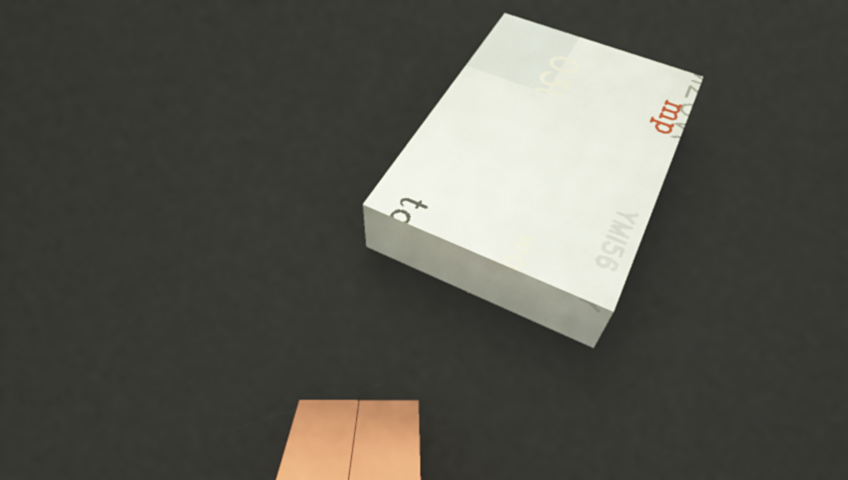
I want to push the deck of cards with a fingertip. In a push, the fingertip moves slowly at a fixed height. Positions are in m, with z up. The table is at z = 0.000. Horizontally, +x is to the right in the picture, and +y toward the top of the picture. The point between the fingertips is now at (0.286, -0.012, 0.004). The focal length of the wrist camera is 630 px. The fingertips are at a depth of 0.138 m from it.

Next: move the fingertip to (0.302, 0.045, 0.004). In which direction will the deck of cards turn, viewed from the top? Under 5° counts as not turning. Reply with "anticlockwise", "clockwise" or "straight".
clockwise

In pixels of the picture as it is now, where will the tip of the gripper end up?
(432, 215)

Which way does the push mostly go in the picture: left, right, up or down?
up
